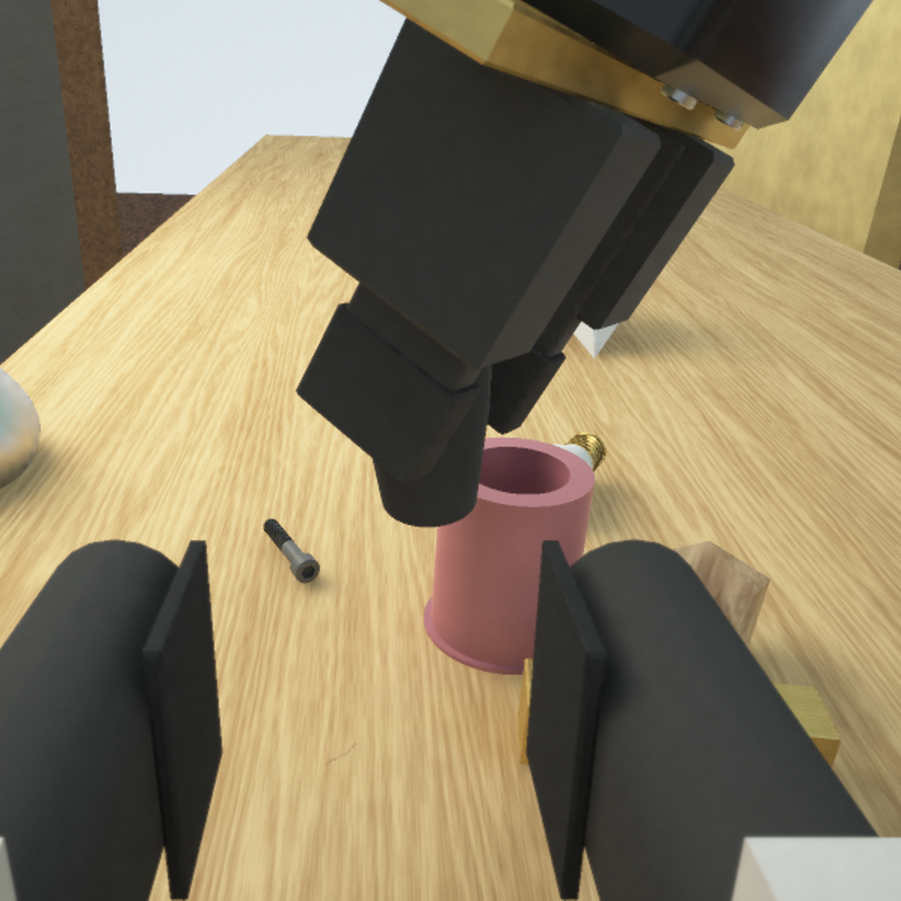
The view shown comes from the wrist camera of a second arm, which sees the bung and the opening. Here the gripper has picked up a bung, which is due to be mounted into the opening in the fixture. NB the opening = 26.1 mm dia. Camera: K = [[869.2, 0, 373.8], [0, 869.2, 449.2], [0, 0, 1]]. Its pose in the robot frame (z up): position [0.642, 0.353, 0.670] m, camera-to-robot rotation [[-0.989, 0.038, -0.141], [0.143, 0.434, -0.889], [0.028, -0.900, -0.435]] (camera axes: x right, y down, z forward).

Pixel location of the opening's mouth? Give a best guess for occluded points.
[517, 469]
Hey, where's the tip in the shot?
[429, 497]
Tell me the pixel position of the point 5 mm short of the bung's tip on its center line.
[428, 478]
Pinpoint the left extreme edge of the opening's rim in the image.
[464, 464]
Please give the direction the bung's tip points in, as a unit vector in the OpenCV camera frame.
[0.07, 0.83, 0.55]
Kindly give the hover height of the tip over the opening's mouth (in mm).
7.9 mm
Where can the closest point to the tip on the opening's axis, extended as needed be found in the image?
[520, 440]
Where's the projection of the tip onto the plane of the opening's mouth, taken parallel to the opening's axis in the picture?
[427, 529]
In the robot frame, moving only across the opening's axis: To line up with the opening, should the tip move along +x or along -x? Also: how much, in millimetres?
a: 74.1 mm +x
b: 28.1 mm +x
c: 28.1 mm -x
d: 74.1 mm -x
c
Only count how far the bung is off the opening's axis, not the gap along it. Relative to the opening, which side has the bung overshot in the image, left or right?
Left
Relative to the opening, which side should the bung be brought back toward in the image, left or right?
Right
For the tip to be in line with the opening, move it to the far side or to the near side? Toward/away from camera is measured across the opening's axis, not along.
Far side
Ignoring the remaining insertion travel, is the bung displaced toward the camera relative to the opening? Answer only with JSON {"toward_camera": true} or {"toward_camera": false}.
{"toward_camera": true}
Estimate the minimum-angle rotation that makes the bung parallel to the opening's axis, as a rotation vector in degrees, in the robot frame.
[7, -7, 0]
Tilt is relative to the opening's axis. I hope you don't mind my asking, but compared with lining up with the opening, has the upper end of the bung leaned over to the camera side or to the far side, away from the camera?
Camera side
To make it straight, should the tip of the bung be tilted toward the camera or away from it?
The tip should be tilted 9° toward the camera.
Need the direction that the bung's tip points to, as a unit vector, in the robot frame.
[-0.11, -0.12, -0.99]
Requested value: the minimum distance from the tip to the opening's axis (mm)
38.4 mm
